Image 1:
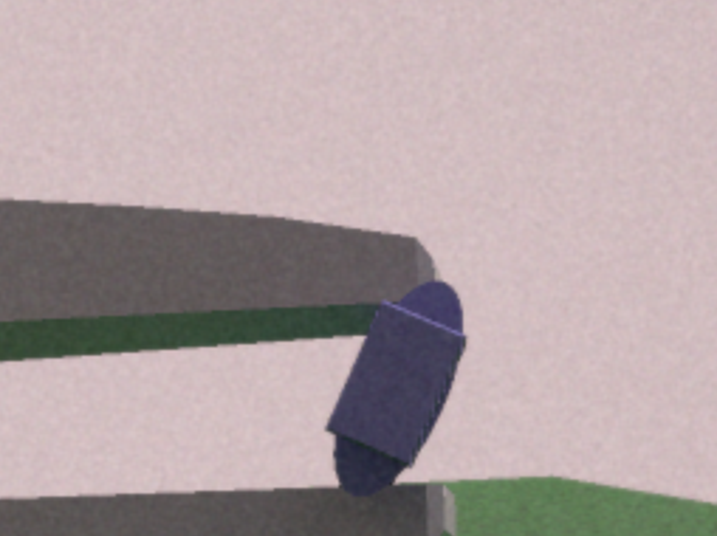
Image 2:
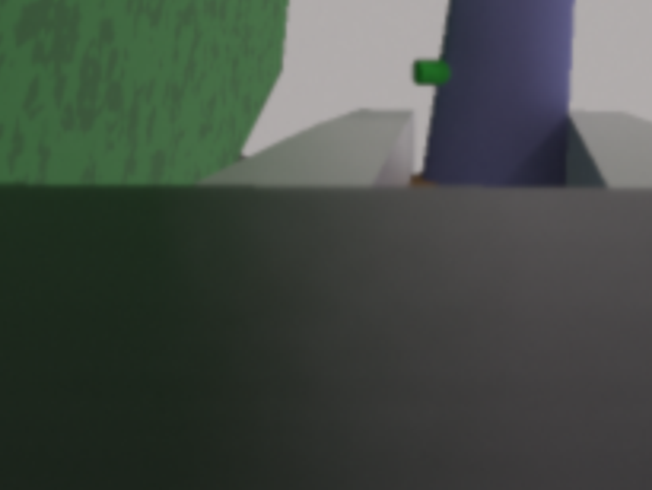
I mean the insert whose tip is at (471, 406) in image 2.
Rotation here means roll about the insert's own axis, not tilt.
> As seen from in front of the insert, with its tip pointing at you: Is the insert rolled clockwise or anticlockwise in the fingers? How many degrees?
26.2 deg clockwise
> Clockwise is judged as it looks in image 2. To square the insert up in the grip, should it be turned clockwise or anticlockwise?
Clockwise
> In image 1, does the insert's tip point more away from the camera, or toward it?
Toward
